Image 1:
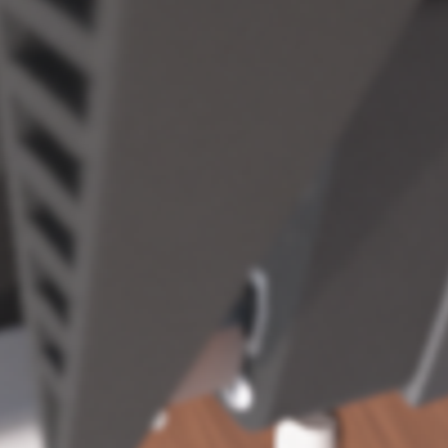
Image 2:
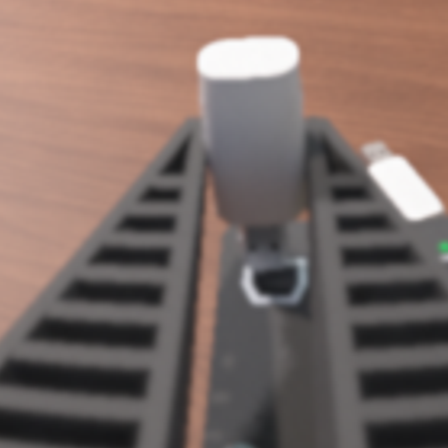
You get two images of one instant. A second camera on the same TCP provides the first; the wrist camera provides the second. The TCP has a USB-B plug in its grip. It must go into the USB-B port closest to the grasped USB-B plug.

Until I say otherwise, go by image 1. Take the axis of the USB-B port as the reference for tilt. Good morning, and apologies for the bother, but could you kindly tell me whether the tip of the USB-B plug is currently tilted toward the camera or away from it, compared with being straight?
Away

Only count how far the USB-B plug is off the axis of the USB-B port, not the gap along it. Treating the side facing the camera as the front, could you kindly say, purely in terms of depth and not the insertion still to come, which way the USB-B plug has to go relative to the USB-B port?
Toward the front

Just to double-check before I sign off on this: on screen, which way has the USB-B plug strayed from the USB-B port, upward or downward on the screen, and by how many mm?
Downward, 4.1 mm

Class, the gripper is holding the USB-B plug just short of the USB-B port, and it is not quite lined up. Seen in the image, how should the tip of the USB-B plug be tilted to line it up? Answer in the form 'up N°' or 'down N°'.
down 3°

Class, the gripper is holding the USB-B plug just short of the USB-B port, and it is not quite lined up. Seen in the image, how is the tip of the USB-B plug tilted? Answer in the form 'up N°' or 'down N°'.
up 3°
